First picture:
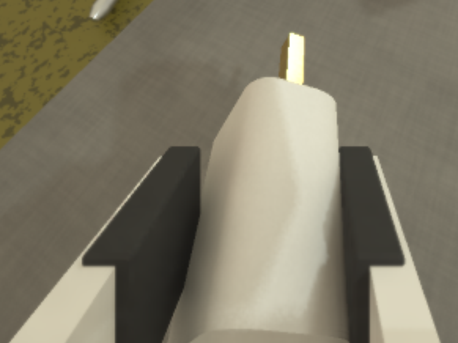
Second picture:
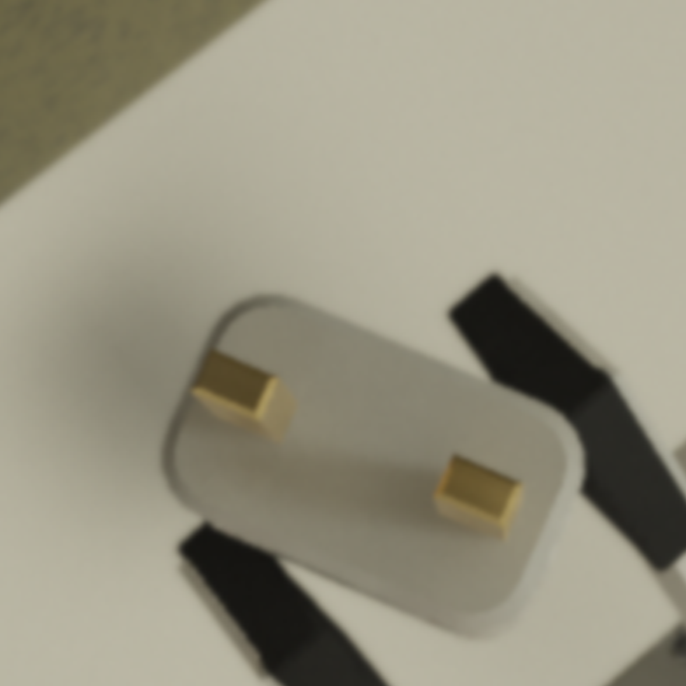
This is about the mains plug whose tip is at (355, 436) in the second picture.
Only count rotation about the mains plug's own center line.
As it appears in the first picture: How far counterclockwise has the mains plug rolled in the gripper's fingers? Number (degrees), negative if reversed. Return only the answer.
-25

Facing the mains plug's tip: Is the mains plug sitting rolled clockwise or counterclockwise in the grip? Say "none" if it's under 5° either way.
counterclockwise

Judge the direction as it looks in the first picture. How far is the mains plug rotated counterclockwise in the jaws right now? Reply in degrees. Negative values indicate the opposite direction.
-25
